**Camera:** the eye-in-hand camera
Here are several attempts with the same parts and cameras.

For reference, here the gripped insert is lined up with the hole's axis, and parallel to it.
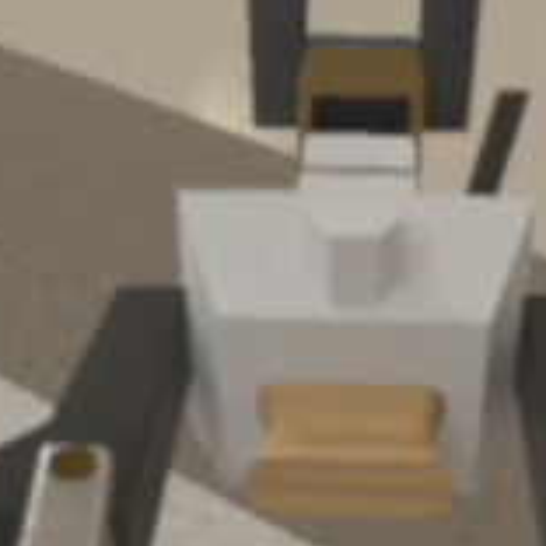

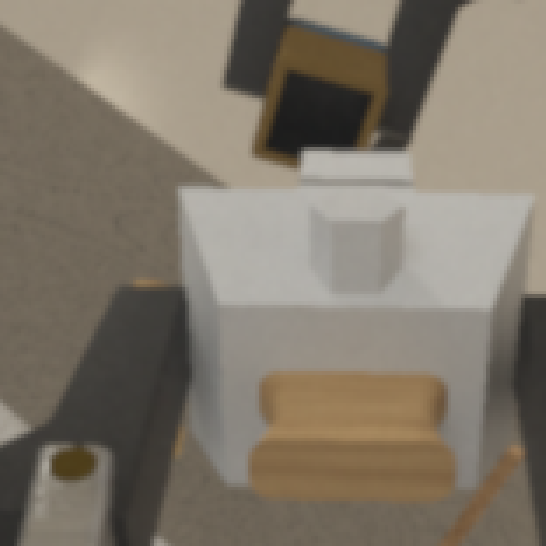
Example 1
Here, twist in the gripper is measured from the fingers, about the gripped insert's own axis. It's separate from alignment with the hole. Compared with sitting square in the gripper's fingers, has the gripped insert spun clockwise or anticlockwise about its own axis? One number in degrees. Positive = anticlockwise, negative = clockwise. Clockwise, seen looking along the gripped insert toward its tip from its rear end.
0
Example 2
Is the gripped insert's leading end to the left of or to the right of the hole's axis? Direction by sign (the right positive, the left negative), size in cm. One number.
0.7
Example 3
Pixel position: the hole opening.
(318, 121)
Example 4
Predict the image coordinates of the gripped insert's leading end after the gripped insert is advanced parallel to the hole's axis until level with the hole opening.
(358, 121)
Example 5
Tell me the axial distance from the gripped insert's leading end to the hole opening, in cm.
3.3 cm

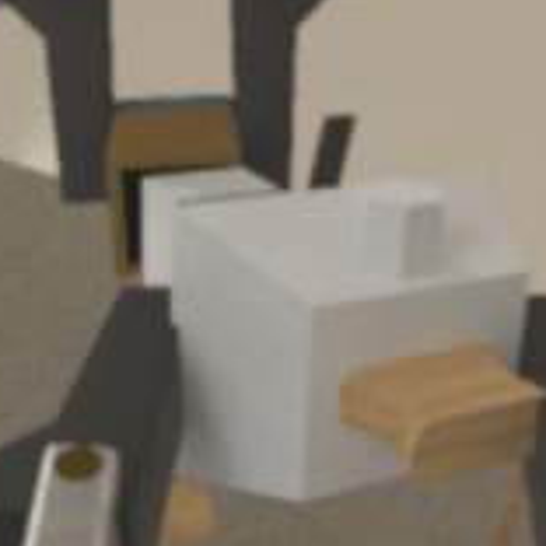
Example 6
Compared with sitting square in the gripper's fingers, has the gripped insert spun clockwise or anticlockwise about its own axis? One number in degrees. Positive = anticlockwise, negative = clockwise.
-3
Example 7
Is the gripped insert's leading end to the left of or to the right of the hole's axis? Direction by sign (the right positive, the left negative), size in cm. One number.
0.2
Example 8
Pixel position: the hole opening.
(176, 215)
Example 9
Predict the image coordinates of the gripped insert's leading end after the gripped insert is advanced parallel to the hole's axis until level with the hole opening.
(189, 212)
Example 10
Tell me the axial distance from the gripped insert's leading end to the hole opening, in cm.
0.4 cm
